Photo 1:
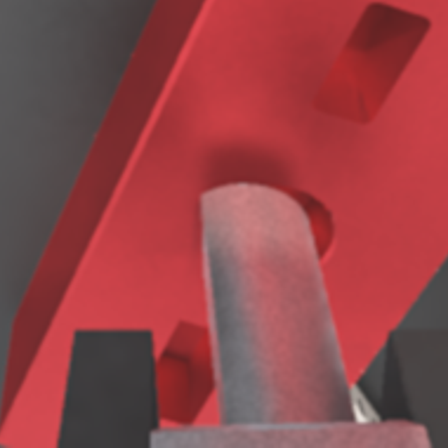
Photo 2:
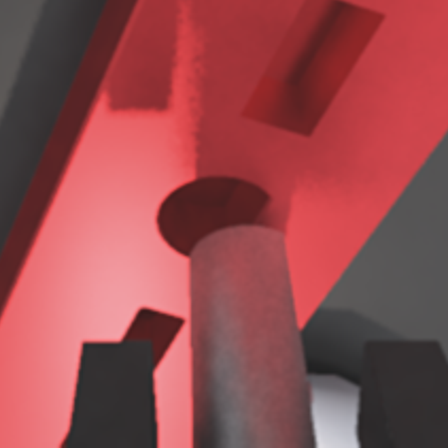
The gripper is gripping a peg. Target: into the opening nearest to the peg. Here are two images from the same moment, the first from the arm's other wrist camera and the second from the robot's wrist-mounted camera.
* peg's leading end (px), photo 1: [240, 231]
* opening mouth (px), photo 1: [268, 236]
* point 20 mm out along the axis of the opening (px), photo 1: [298, 416]
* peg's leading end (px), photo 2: [248, 265]
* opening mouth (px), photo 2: [218, 221]
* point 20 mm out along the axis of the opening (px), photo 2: [232, 387]
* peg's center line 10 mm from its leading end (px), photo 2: [256, 344]
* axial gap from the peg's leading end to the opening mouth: 2.9 mm
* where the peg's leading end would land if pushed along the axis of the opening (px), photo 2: [245, 244]
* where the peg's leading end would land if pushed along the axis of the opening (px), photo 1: [238, 209]
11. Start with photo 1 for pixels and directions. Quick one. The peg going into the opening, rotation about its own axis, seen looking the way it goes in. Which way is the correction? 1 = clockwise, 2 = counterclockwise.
1
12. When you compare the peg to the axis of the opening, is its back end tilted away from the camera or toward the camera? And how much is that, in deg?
0.6 deg away
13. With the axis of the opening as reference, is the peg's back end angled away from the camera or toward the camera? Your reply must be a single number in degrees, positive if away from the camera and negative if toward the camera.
0.6
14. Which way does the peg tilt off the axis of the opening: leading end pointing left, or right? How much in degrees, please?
1.1 deg left
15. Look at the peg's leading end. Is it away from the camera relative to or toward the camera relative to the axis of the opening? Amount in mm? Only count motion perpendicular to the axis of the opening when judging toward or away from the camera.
4.5 mm toward
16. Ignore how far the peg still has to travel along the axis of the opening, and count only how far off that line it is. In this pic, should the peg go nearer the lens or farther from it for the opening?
Farther
